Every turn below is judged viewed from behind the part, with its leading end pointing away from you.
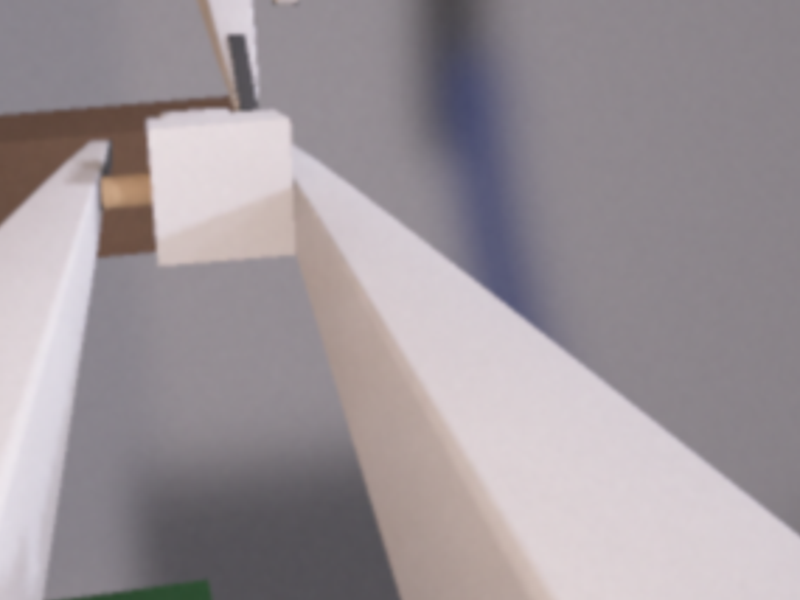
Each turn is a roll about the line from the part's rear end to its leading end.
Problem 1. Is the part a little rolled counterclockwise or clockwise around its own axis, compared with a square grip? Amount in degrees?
counterclockwise, 4°
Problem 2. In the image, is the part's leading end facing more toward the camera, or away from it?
away
